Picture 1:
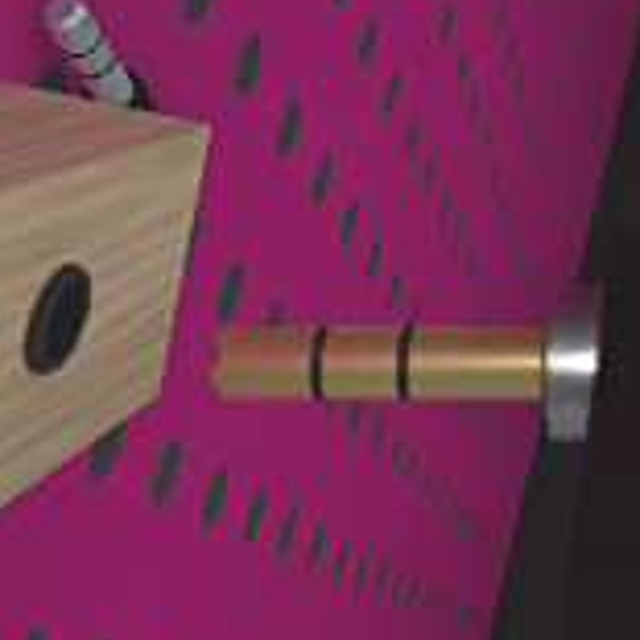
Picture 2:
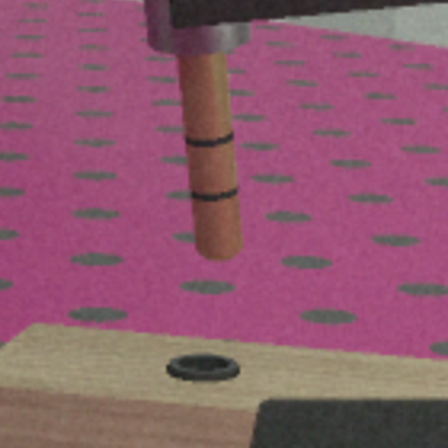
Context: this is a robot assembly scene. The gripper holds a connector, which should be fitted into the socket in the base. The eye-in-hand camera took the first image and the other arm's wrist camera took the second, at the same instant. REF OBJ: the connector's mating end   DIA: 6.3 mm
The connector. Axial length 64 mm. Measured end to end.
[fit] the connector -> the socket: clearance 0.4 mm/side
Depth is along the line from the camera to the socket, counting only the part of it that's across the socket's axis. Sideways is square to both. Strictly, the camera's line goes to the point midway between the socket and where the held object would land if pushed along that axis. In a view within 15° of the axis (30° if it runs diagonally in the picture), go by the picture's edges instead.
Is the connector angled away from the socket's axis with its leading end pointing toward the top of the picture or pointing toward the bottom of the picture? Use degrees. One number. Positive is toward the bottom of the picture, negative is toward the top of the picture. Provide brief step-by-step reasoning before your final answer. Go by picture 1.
Leading end at [218, 362]
30 mm back along its center line: [555, 362]
If it were straight, that would be at [545, 434]
The difference has a component of 72.2 px toward the top of the picture
At about 11.99 px/mm, that's 72.2 / 11.99 = 6.0 mm
Its rear end leans asin(6.0 / 30) = 12° that way, so its leading end points toward the bottom of the picture
Answer: 12

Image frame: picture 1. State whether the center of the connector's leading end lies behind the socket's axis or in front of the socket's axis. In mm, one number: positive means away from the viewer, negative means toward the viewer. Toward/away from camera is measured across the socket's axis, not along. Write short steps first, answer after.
Picture 1: leading end at [218, 362], socket at [65, 320]
Picture 2: leading end at [220, 254], socket at [203, 363]
Let g be the gap along the axis, d the offset away from picture 1's camera, and s the offset downward in picture 1
s ≈ 0.7 mm
In picture 1 it looks 13.5 mm out along the axis: 0.92 g + 0.39 d = 13.5
In picture 2 it looks 1.9 mm across the axis (right is positive): -0.83 d + 0.56 s = 1.9
Solving: g = 15.4 mm, d = -1.8 mm
Answer: -1.8
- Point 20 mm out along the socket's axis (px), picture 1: [276, 366]
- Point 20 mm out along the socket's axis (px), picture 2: [206, 219]
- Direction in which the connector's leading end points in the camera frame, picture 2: [0.05, 0.90, 0.43]
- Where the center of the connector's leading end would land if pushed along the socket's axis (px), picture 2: [217, 364]
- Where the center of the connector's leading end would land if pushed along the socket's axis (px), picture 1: [54, 326]

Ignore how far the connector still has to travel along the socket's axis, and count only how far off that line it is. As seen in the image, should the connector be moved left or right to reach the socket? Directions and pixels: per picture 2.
Left

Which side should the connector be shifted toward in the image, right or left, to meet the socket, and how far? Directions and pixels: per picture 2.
Left, 1.9 mm
